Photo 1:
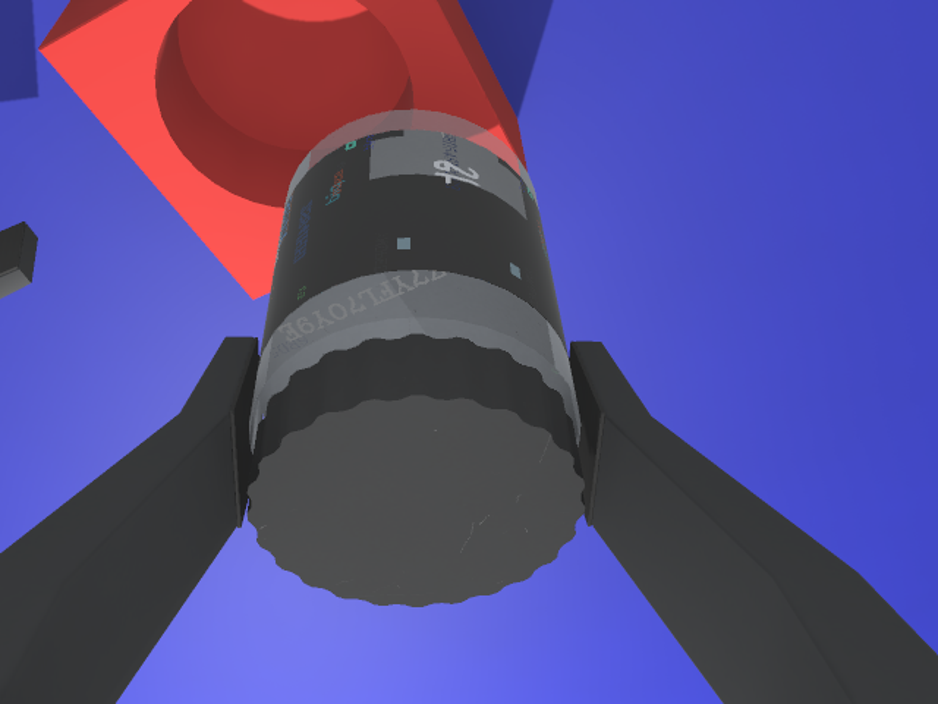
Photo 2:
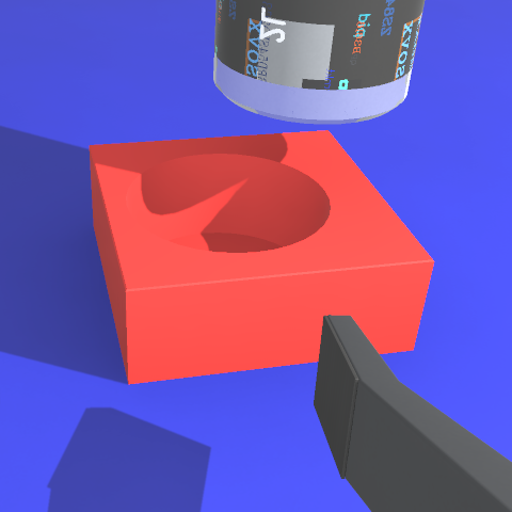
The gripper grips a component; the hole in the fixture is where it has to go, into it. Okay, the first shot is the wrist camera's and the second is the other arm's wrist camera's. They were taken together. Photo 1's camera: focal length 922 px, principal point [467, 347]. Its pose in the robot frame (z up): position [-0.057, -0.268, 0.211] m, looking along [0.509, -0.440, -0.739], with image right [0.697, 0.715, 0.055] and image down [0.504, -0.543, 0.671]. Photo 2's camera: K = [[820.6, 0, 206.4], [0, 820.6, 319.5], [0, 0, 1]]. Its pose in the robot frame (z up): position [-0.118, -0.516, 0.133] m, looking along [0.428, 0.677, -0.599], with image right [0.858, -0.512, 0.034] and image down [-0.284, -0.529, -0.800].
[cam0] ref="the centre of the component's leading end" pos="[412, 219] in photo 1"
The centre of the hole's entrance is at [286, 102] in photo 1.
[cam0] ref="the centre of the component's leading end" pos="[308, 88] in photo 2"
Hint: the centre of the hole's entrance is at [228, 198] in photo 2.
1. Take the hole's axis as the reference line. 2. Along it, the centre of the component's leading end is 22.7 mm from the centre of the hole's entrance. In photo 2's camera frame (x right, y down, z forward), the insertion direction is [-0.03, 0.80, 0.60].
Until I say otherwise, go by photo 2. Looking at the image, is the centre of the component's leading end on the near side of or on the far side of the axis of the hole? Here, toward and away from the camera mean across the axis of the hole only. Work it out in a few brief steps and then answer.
Photo 2: leading end at [308, 88], hole at [228, 198]
Photo 1: leading end at [412, 219], hole at [286, 102]
Let g be the gap along the axis, d the offset away from photo 2's camera, and s the offset to the right in photo 2
s ≈ 19.0 mm
In photo 2 it looks 30.8 mm out along the axis: 0.88 g + 0.47 d - 0.02 s = 30.8
In photo 1 it looks 29.5 mm across the axis (right is positive): 0.91 d + 0.42 s = 29.5
Solving: g = 22.8 mm, d = 23.6 mm
So: far side
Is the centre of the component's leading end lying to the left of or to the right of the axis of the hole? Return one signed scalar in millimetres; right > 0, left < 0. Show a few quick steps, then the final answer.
Leading end at [308, 88], hole at [228, 198]
Gap along the axis ≈ 22.7 mm
Pushed straight in, it lands at [300, 164]
Its miss has a component of 68.7 px right
Scale that way ≈ 3.61 px/mm
Offset = 68.7 / 3.61 = 19.0 mm
So: 19.0
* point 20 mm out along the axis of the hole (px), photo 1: [277, 149]
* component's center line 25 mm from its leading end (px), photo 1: [413, 294]
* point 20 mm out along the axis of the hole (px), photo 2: [232, 127]
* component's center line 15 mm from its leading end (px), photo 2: [315, 32]
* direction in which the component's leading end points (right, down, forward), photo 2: [-0.03, 0.80, 0.60]
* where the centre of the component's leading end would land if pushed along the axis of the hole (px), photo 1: [411, 162]
